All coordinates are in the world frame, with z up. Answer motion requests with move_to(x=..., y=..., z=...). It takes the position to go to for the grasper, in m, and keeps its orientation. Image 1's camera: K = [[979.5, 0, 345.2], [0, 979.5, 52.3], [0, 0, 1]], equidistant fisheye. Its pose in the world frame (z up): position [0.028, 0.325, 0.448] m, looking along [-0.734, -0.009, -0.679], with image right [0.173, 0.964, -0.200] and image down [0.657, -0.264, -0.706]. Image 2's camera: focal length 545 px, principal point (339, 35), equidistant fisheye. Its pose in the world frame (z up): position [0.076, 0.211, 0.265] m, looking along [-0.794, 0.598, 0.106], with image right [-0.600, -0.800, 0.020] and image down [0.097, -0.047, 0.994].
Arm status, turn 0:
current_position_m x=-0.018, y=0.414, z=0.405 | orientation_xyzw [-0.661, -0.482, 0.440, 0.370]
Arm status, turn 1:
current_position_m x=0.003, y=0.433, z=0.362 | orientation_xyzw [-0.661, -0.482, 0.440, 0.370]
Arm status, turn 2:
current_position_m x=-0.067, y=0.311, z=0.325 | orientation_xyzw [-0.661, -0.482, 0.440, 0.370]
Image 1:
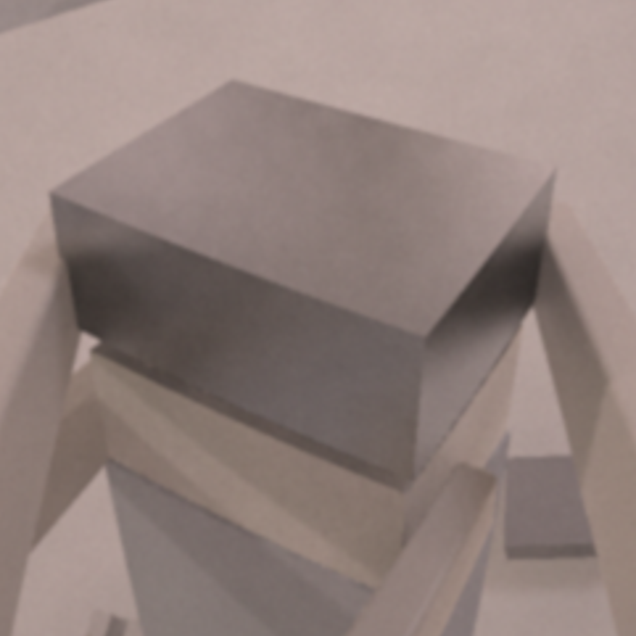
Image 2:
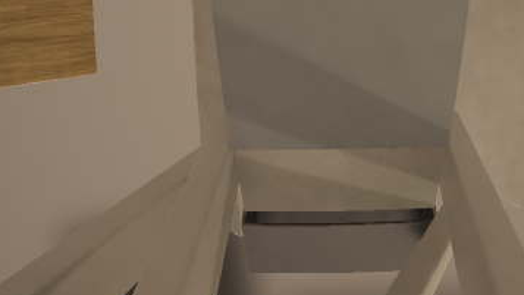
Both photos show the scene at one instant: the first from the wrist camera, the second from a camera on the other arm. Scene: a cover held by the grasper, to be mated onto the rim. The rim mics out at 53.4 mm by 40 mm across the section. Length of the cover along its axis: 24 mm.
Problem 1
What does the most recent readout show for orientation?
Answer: [-0.661, -0.482, 0.440, 0.370]
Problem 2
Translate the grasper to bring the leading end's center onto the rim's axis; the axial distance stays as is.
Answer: move_to(x=-0.067, y=0.311, z=0.325)
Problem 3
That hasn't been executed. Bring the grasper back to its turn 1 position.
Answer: move_to(x=0.003, y=0.433, z=0.362)
